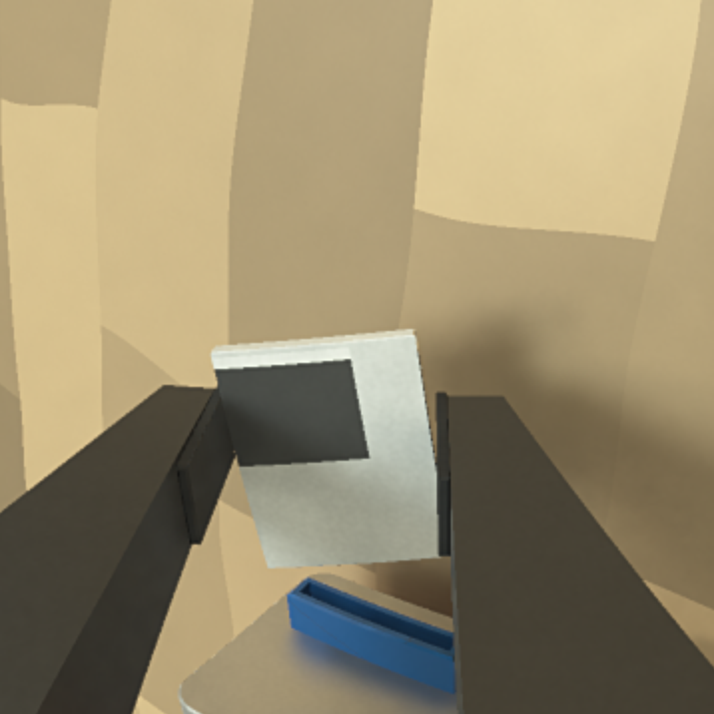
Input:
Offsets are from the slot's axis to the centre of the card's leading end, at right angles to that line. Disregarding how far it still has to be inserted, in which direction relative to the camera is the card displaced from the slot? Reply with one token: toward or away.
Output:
toward
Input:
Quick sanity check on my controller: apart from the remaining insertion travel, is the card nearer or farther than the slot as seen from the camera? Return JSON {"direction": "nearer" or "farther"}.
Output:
{"direction": "nearer"}
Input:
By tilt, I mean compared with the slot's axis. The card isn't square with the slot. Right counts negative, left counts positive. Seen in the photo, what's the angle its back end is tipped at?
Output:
8°
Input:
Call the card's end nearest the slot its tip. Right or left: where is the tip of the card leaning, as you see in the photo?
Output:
right
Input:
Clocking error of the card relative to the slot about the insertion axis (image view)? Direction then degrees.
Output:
CCW 29 deg
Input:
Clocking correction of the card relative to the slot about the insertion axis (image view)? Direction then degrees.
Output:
CW 29 deg
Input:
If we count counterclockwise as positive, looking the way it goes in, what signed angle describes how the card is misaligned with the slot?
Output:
29°
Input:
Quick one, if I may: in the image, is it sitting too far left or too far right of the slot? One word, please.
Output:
left
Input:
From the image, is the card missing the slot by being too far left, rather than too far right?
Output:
Yes
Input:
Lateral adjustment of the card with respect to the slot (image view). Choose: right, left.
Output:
Right
